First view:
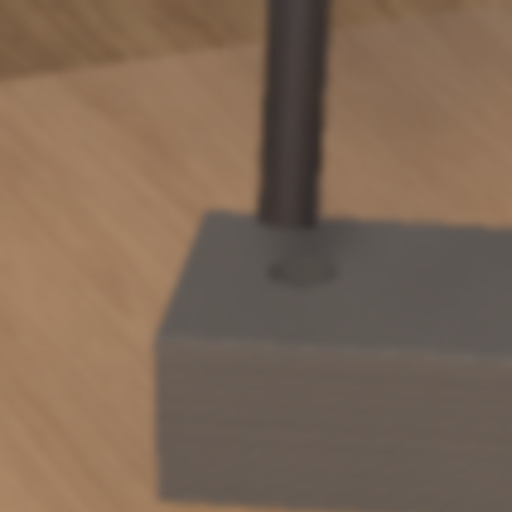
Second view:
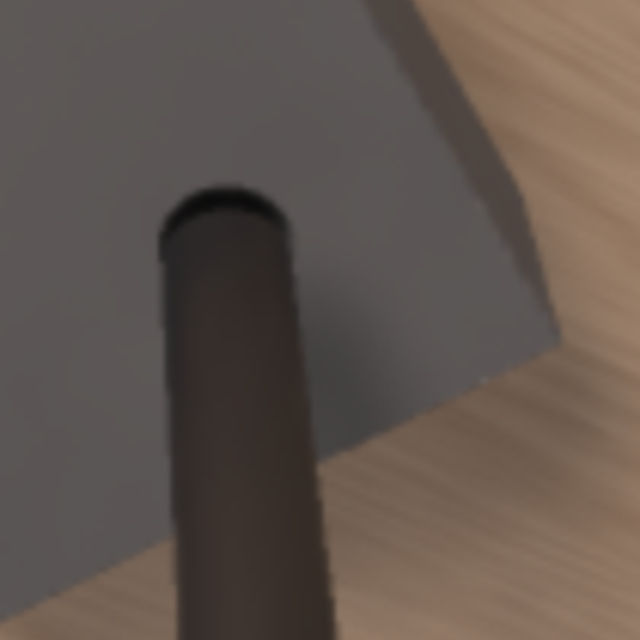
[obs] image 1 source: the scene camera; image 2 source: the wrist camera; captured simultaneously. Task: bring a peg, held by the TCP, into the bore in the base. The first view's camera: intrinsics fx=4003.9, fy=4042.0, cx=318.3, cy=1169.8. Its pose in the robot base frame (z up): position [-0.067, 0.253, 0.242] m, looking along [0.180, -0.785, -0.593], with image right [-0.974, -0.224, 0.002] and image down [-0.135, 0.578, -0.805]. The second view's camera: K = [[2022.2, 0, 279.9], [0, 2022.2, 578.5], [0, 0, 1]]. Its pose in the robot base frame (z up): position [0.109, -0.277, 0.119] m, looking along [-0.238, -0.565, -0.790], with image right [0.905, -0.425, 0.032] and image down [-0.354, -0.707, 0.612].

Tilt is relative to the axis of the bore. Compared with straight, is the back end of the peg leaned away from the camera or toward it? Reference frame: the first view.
Away from the camera

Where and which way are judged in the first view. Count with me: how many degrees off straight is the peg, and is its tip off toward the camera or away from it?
8 degrees, toward the camera.

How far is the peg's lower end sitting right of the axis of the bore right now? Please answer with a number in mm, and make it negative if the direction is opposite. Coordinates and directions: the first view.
-2.5

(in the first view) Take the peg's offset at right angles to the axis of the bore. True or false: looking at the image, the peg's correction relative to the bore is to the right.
True

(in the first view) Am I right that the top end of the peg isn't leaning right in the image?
No

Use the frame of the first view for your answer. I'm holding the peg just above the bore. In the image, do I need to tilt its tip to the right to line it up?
Yes

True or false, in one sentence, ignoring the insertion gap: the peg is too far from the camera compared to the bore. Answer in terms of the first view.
False, it is not too far from the camera.

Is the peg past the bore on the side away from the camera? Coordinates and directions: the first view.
No
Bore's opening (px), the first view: (302, 272)
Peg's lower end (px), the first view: (287, 221)
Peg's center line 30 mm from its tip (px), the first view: (297, 33)
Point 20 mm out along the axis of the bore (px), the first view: (302, 155)
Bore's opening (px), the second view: (226, 248)
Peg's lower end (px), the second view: (226, 264)
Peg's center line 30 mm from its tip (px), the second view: (248, 531)
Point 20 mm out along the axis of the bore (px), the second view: (229, 374)
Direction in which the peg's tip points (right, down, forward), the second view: [-0.07, -0.72, 0.69]
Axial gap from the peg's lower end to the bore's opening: 10.3 mm
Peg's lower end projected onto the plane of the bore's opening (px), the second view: (224, 204)
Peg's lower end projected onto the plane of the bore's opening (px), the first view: (287, 280)
